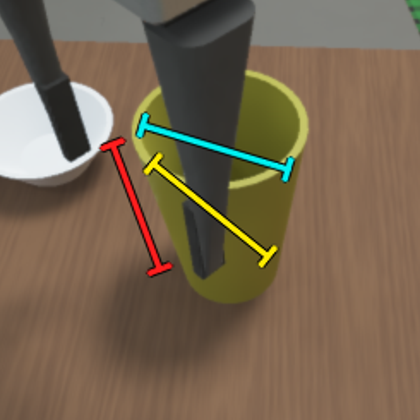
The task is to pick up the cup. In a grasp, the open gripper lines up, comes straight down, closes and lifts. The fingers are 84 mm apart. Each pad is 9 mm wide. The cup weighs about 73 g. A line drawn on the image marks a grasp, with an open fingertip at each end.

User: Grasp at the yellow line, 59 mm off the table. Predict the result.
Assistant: It's held firmly, and lifts cleanly.
